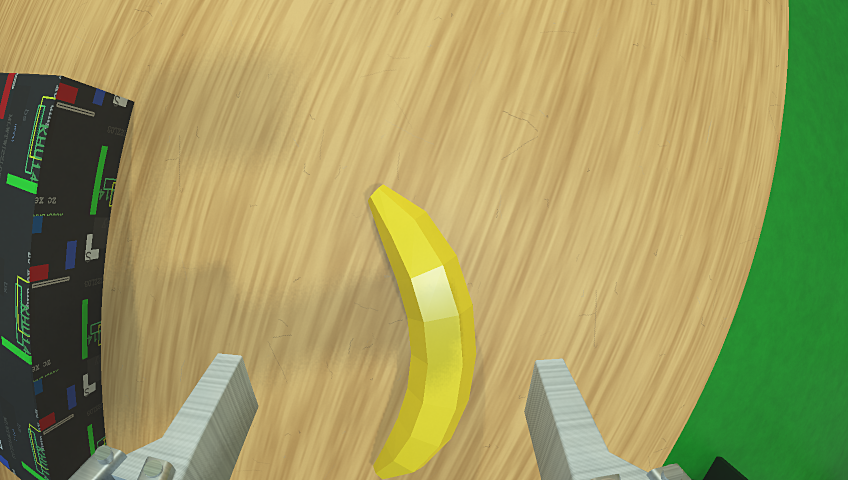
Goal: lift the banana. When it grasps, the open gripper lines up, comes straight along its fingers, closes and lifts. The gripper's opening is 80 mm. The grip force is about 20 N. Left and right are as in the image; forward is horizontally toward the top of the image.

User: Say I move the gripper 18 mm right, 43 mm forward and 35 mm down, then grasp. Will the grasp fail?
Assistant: Yes.
